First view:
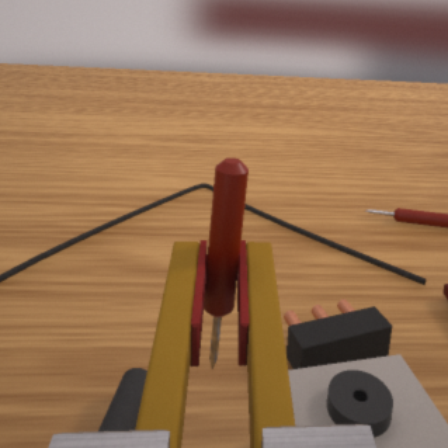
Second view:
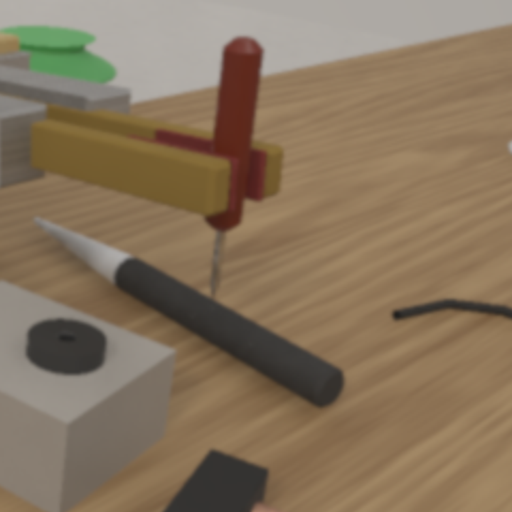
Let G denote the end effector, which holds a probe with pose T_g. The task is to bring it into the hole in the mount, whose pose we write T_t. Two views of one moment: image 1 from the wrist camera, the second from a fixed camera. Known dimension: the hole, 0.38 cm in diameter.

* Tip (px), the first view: (212, 369)
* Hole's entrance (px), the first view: (360, 394)
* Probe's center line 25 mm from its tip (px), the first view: (220, 287)
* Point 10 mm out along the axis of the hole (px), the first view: (364, 362)
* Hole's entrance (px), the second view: (66, 336)
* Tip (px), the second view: (213, 297)
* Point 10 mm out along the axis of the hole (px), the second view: (70, 294)
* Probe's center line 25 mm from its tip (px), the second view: (225, 197)
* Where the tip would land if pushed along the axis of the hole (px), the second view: (212, 303)
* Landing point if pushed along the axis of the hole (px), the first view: (212, 373)
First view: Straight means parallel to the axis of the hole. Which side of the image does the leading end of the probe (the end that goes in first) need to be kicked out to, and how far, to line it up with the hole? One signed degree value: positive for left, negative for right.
-3°
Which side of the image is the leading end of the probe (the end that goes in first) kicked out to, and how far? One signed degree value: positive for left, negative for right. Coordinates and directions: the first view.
3°
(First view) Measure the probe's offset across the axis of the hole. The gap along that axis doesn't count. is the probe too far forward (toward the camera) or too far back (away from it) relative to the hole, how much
too far back, 0.9 mm
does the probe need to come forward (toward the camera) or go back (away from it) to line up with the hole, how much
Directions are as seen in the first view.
forward, 0.9 mm
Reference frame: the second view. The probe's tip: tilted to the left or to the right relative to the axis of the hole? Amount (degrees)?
2 degrees right
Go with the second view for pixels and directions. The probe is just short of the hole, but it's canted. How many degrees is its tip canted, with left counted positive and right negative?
-2°
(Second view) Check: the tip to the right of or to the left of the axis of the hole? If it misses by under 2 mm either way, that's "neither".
Right
